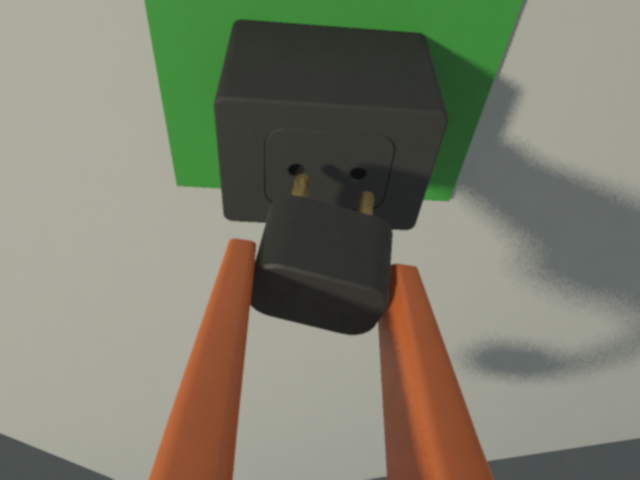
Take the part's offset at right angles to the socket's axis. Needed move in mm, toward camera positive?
-3 mm
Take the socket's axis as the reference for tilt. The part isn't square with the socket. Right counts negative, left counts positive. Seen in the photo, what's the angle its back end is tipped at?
8.1°
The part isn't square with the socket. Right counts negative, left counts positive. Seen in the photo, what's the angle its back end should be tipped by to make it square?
-8.1°
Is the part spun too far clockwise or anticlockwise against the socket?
clockwise
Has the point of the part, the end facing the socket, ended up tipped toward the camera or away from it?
Toward the camera
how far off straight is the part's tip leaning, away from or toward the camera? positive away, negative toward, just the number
-1.7°
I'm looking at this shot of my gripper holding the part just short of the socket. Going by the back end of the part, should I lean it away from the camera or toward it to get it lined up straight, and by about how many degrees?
Toward the camera, 1.7°
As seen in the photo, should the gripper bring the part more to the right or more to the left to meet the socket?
It should bring it more to the left.
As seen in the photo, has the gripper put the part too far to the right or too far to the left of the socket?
It has put it too far to the right.
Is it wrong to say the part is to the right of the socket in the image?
No
